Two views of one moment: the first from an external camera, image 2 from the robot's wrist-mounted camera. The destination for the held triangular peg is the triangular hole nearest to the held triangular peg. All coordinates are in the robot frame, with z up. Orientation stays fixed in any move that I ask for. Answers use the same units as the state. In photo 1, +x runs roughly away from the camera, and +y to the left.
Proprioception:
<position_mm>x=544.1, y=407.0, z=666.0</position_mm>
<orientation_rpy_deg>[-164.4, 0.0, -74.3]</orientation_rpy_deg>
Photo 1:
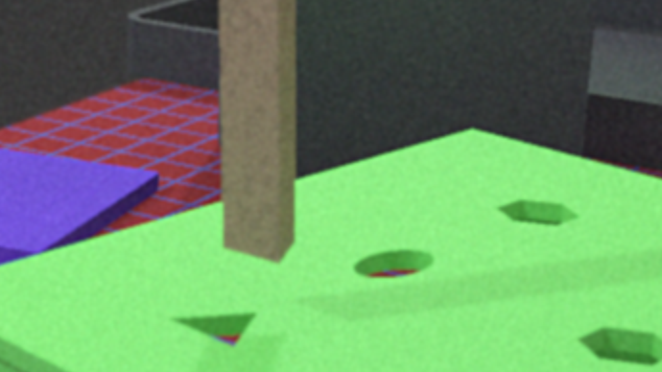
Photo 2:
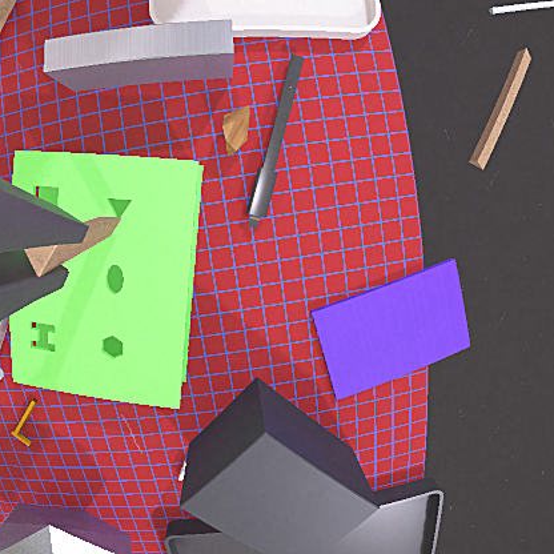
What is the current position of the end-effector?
x=544.1, y=407.0, z=666.0
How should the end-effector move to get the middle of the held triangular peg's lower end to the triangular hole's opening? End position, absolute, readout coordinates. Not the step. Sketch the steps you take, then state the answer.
Now at x=544.1, y=407.0, z=666.0
Move by x=-3.6, y=5.9, z=-8.3
x: 544.1 - 3.6 = 540.5
y: 407.0 + 5.9 = 412.9
z: 666.0 - 8.3 = 657.7
Answer: x=540.5, y=412.9, z=657.7
